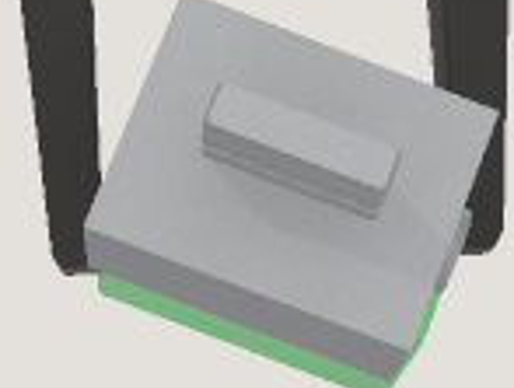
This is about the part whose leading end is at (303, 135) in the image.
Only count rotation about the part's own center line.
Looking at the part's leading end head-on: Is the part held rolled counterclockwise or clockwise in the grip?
clockwise
